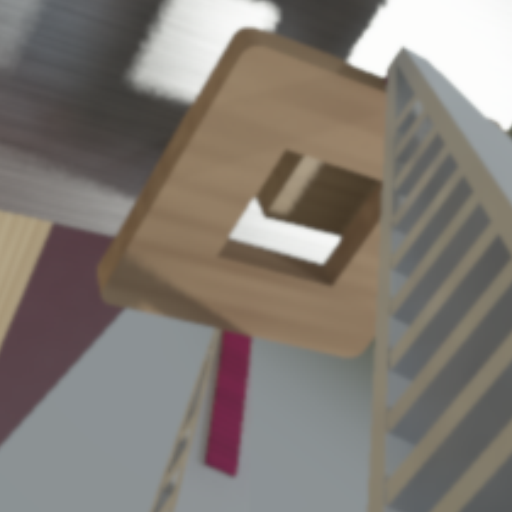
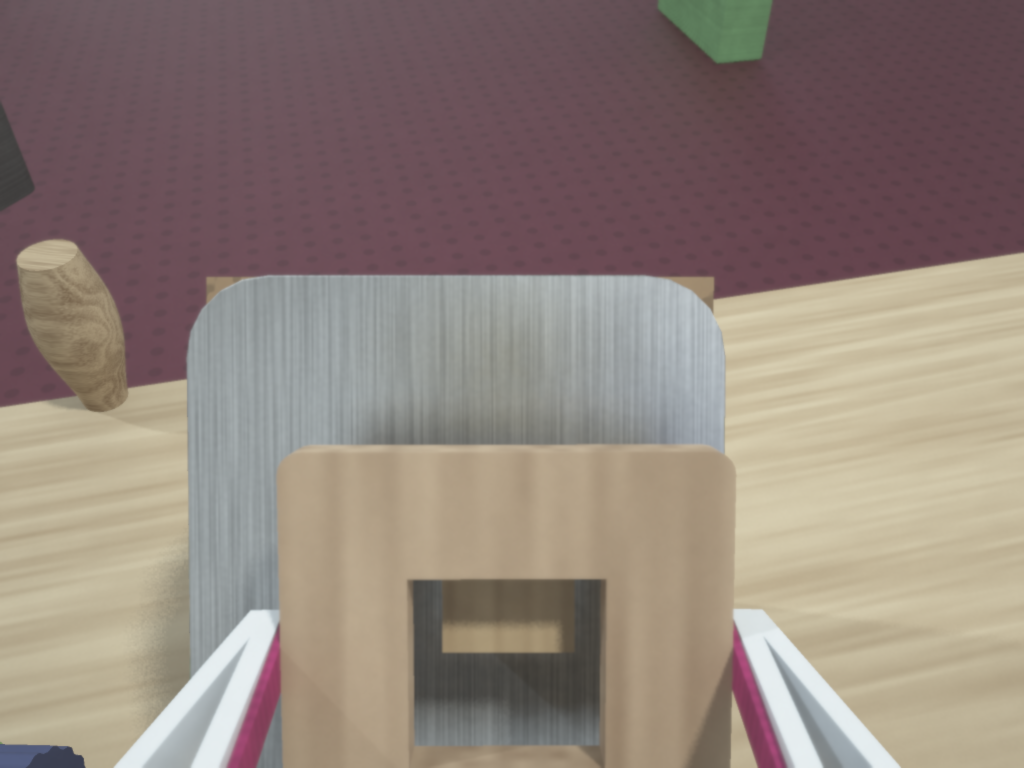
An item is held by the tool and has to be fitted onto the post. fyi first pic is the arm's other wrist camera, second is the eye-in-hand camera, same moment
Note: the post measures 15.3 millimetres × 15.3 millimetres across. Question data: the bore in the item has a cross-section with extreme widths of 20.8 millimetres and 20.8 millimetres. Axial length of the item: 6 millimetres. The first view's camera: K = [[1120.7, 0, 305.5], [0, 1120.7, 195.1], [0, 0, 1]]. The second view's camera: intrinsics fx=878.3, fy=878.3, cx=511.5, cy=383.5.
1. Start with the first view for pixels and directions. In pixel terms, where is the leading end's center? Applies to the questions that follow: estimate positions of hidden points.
(300, 198)

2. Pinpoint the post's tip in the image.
(327, 192)

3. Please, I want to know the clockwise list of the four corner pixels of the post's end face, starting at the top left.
(312, 143), (391, 167), (341, 237), (263, 218)

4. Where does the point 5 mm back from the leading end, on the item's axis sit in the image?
(309, 219)

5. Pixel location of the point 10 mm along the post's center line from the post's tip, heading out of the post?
(348, 234)

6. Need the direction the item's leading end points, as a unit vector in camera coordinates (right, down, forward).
[-0.25, -0.62, 0.74]

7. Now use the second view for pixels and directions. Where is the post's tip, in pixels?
(508, 586)

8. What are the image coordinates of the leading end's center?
(506, 655)

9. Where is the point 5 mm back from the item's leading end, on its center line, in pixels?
(507, 673)

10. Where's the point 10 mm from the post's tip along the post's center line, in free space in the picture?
(508, 611)

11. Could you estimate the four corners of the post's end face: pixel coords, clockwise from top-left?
(442, 521), (574, 520), (574, 652), (442, 652)

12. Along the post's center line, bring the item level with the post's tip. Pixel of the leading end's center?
(506, 644)

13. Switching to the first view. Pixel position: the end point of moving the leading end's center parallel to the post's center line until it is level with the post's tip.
(293, 182)

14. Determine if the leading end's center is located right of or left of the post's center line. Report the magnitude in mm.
4 mm left

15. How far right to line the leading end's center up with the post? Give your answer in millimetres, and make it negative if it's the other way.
+4

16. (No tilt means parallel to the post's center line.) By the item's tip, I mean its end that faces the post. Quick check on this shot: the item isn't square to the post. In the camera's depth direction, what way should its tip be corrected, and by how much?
Toward the camera, 2.4°

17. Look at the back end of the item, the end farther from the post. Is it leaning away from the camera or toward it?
Toward it

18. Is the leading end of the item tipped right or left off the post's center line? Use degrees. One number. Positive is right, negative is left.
+2.1

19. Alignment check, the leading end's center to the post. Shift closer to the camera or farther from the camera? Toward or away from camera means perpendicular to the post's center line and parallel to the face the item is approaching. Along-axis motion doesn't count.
Farther

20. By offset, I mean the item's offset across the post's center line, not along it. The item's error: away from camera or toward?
Toward the camera.
